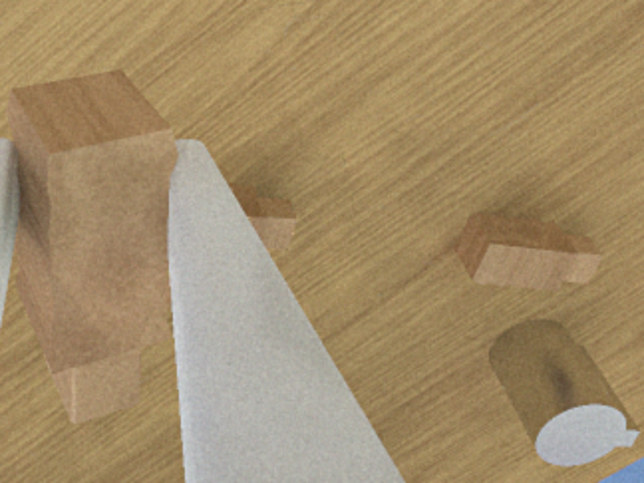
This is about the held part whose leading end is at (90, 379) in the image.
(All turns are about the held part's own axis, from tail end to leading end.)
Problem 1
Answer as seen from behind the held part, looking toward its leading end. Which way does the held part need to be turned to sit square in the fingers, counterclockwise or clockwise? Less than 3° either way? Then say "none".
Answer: Clockwise
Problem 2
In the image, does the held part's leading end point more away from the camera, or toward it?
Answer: Away
